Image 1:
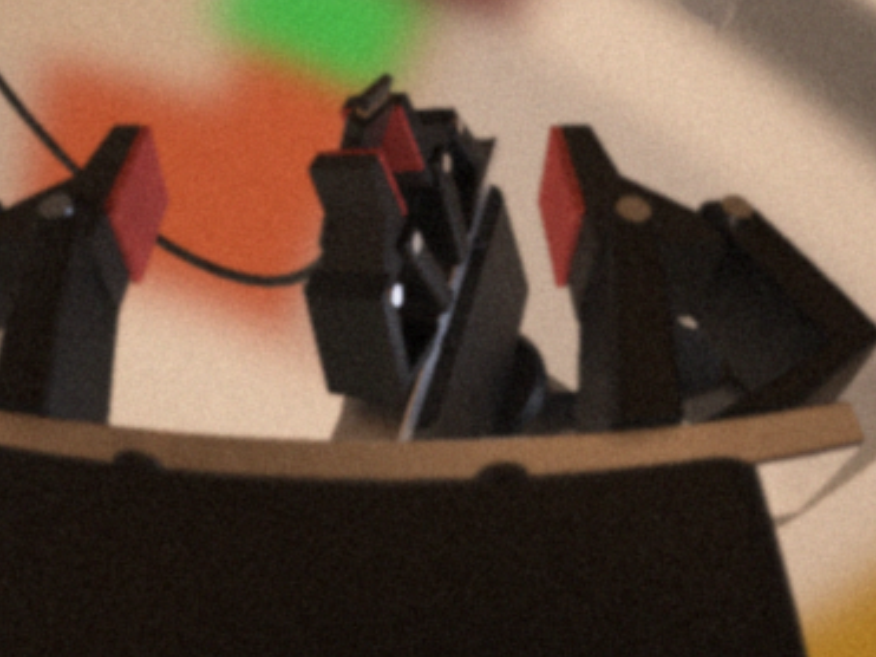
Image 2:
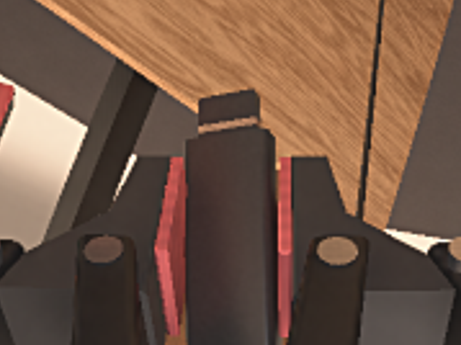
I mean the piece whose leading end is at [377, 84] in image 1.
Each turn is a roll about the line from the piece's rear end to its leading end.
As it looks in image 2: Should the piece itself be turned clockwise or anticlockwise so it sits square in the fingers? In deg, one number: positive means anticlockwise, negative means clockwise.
-16.6
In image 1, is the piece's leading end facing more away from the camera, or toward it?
toward
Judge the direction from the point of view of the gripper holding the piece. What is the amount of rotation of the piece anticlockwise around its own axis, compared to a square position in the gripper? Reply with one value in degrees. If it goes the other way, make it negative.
16.6
